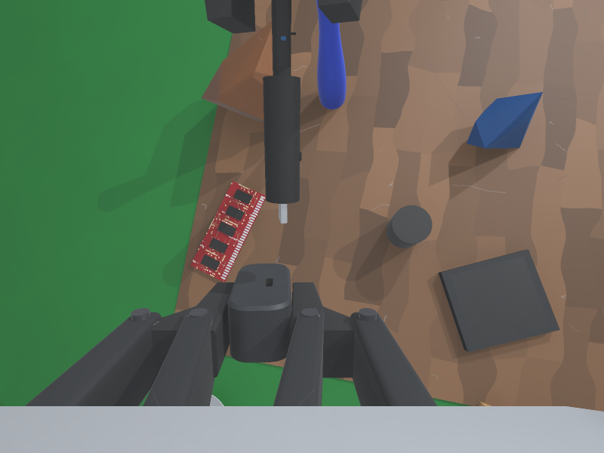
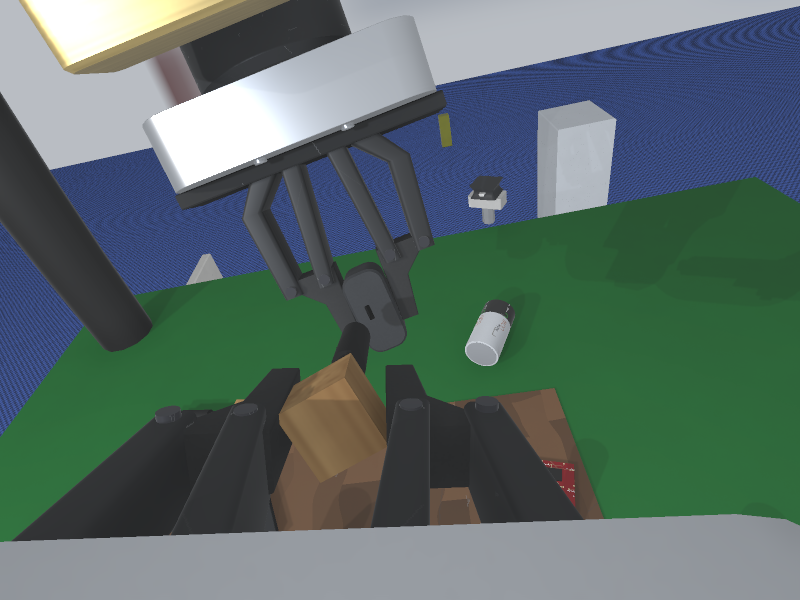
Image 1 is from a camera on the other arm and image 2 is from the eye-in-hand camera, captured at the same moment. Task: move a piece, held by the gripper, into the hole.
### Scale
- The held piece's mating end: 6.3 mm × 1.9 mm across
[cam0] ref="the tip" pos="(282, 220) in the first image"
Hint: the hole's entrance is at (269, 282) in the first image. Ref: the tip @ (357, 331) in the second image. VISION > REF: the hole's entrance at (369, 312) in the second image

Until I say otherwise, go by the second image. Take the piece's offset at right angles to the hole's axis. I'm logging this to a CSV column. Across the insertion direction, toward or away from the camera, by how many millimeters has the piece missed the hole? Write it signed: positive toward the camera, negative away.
-1.5
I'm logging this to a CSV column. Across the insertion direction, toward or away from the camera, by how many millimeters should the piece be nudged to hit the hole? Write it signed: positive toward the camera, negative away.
1.5
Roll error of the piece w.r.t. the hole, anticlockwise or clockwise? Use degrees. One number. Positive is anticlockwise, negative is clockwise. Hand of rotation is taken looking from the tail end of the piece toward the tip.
7
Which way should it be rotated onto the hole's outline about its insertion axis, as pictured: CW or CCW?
CW
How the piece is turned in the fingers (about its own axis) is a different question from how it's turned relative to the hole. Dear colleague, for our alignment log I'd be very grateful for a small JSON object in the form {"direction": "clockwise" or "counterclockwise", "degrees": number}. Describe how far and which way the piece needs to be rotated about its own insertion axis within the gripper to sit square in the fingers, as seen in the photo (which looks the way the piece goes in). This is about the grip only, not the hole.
{"direction": "clockwise", "degrees": 29}
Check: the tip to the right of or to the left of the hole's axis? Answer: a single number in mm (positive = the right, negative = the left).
-4.3
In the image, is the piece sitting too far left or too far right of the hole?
Left
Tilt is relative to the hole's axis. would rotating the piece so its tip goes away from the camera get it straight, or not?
no
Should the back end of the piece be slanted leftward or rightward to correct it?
It should be slanted rightward.
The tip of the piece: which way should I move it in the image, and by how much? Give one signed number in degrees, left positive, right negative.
2°
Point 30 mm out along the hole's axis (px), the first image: (267, 187)
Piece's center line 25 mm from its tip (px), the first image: (282, 134)
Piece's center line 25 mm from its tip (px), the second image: (352, 351)
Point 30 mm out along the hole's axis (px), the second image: (368, 337)
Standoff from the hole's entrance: 20.0 mm
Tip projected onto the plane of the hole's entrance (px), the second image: (359, 315)
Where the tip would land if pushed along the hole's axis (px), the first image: (283, 282)
